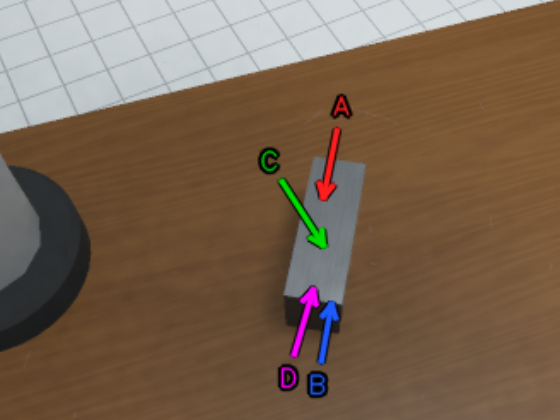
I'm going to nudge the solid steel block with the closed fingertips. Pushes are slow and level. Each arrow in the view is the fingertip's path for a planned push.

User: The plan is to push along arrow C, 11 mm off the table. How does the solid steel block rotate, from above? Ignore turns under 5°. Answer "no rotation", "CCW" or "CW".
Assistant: CW
